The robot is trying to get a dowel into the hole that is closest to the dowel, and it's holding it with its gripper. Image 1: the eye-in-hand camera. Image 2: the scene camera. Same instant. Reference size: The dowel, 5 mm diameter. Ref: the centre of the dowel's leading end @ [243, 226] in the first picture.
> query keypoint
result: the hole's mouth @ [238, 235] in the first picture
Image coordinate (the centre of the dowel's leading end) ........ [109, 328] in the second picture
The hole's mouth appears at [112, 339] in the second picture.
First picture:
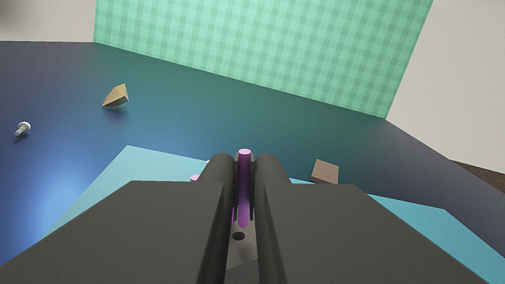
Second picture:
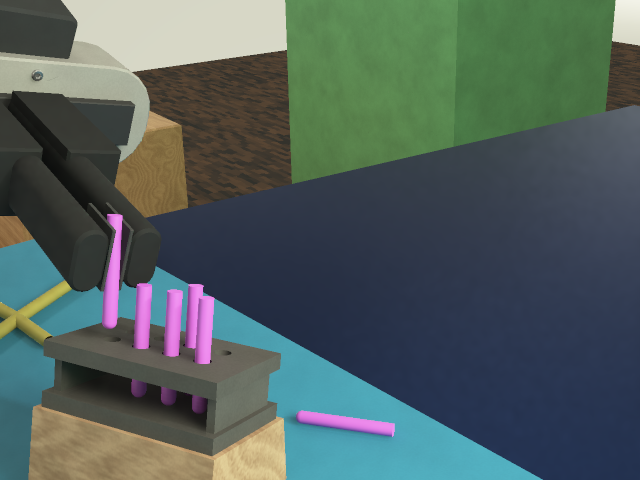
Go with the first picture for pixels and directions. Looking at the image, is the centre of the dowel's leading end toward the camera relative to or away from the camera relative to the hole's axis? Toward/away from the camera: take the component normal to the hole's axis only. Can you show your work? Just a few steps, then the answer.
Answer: The first picture: tip at [243, 226], hole at [238, 235]
The second picture: tip at [109, 328], hole at [112, 339]
Let g be the gap along the axis, d the offset away from the first picture's camera, and s the offset to the right in the first picture
s ≈ 2.0 mm
In the first picture it looks 4.1 mm out along the axis: 0.75 g + 0.66 d - 0.01 s = 4.1
In the second picture it looks 3.5 mm out along the axis: 0.96 g - 0.25 d - 0.13 s = 3.5
Solving: g = 4.3 mm, d = 1.4 mm
Final answer: Away
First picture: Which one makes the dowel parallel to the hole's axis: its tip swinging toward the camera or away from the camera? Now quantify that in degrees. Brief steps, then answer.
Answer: If it were straight, the dowel would be seen about 50° from end-on
It's seen about 50° from end-on
Its rear end leans 50 - 50 = 0°
Final answer: 0°
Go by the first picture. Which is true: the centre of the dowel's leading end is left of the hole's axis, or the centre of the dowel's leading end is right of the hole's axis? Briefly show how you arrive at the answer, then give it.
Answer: Tip at [243, 226], hole at [238, 235]
Gap along the axis ≈ 4.3 mm
Pushed straight in, it lands at [242, 233]
Its miss has a component of 4.3 px right
Scale that way ≈ 2.15 px/mm
Offset = 4.3 / 2.15 = 2.0 mm
Final answer: Right
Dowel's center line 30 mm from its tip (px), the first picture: [244, 170]
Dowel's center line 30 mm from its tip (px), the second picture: [113, 241]
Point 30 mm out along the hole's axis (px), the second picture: [116, 252]
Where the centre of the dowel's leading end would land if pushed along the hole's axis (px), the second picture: [108, 341]
